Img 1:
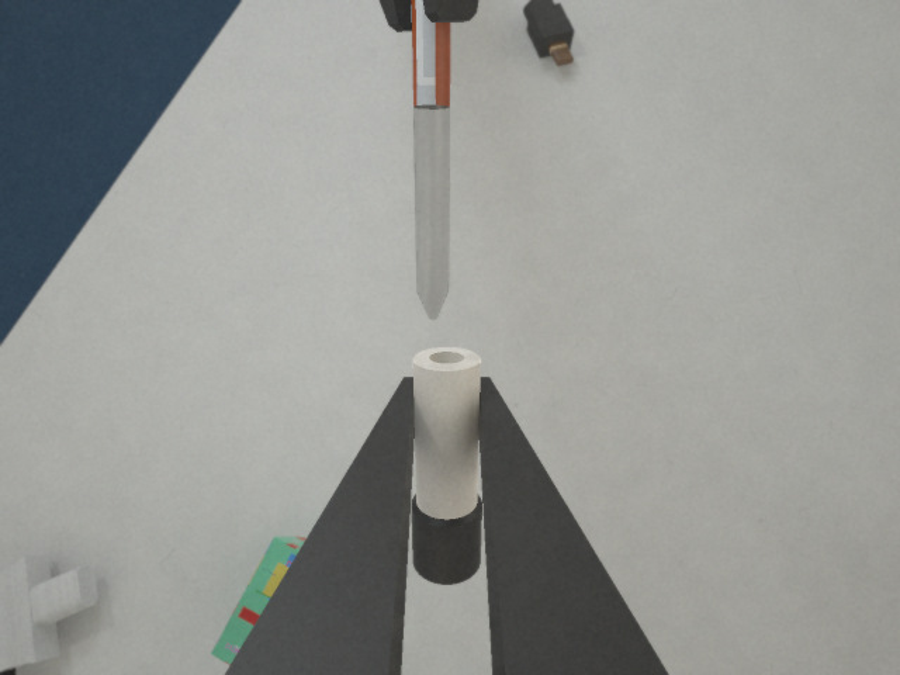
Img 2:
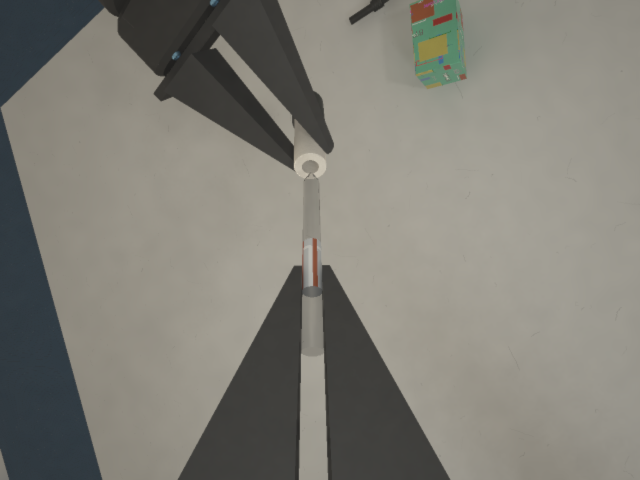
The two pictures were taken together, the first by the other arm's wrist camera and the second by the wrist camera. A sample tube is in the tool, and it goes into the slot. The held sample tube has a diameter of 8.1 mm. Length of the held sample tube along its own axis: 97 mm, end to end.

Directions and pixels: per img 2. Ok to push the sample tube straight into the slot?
No. Shift the sample tube 4.9 mm further from the camera. Then push it straight in.
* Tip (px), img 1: (432, 318)
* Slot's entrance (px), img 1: (446, 357)
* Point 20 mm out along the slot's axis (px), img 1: (446, 283)
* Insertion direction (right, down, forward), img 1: [0.00, 0.95, 0.31]
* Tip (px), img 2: (311, 173)
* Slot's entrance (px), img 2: (310, 167)
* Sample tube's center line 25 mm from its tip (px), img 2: (311, 206)
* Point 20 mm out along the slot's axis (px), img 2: (311, 191)
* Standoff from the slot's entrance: 11.6 mm
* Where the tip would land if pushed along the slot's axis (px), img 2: (310, 159)
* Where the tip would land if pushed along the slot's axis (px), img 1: (433, 361)
